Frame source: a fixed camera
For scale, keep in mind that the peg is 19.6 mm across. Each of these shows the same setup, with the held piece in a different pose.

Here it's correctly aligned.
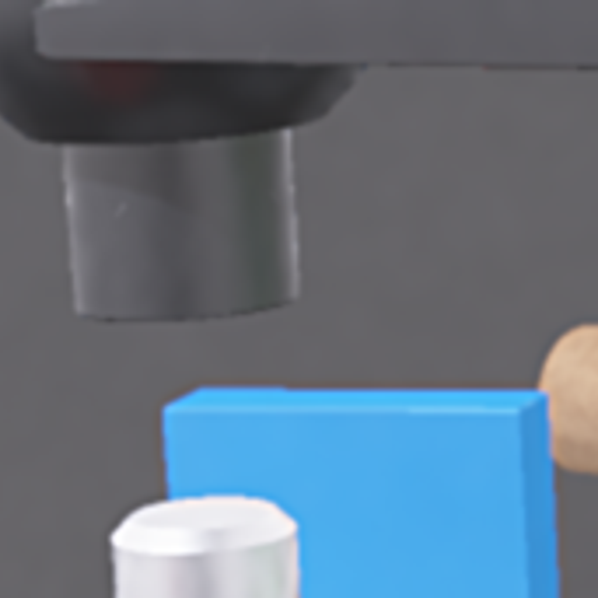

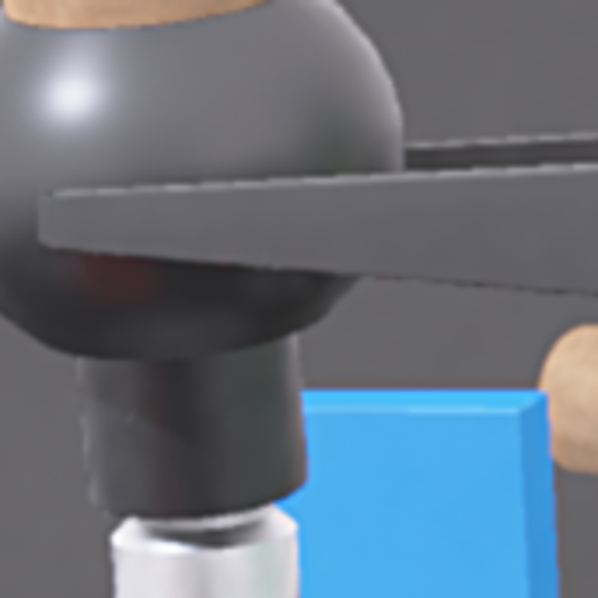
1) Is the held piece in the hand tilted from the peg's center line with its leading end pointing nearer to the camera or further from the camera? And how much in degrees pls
further, 6°
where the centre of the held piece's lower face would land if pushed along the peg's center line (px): (202, 513)
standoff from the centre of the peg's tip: 2.9 mm

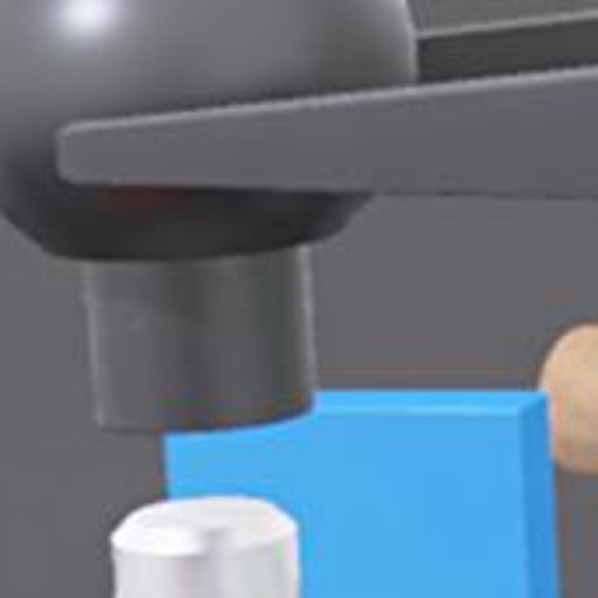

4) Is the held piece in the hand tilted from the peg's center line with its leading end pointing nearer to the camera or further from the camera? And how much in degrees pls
0°
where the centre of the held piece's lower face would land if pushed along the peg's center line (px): (213, 508)
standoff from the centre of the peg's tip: 10.3 mm

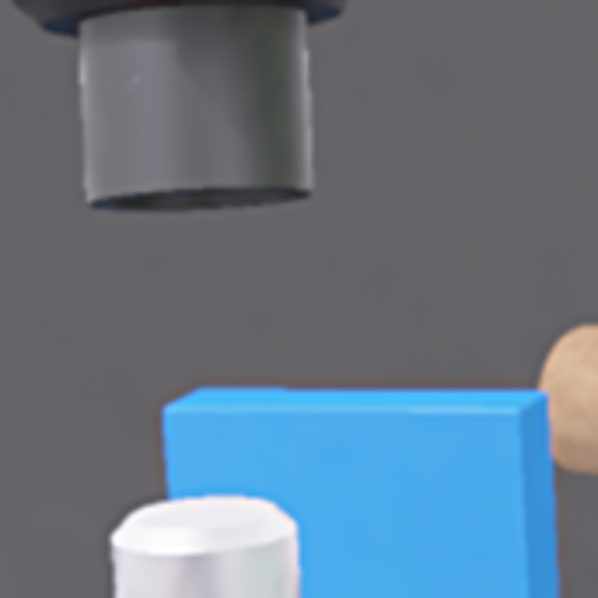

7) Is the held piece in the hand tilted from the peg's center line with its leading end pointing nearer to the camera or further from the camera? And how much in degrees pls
nearer, 12°
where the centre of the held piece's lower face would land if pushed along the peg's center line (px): (222, 513)
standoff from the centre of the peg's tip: 33.3 mm

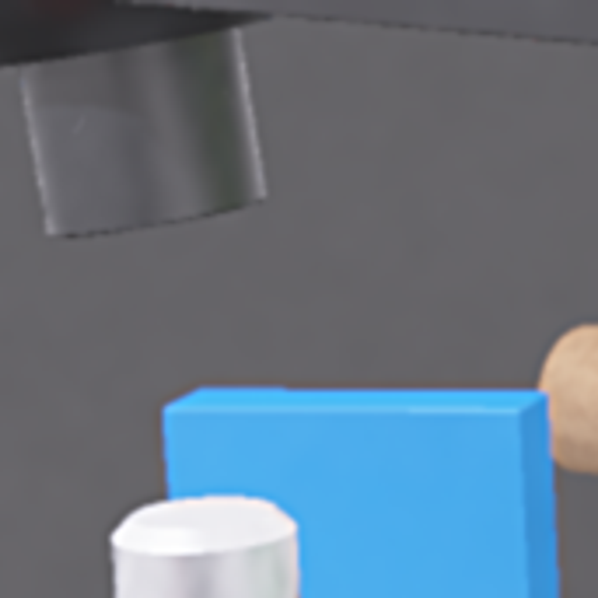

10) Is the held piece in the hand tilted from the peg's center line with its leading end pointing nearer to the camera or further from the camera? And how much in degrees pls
nearer, 3°
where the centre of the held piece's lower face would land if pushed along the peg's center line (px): (177, 496)
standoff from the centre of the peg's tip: 30.5 mm

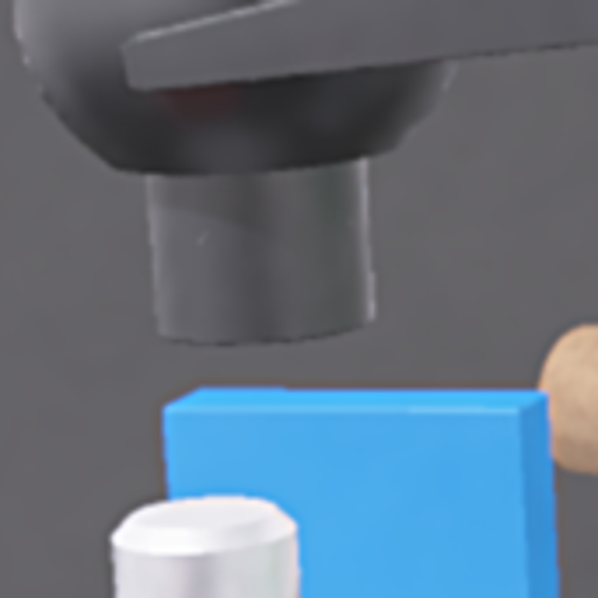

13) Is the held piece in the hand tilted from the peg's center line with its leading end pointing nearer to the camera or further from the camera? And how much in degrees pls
0°
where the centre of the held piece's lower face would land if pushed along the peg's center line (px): (276, 480)
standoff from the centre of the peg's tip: 17.3 mm

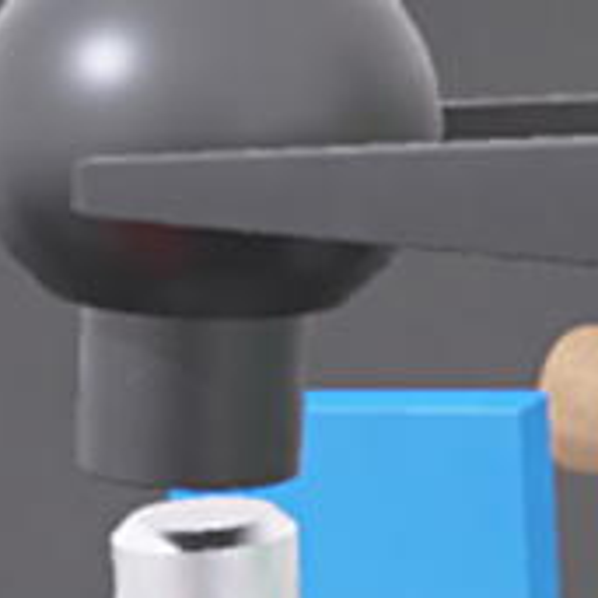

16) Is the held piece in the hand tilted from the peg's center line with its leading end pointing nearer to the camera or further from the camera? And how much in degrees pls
further, 2°
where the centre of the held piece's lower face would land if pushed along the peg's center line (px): (194, 525)
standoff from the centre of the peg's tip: 6.2 mm
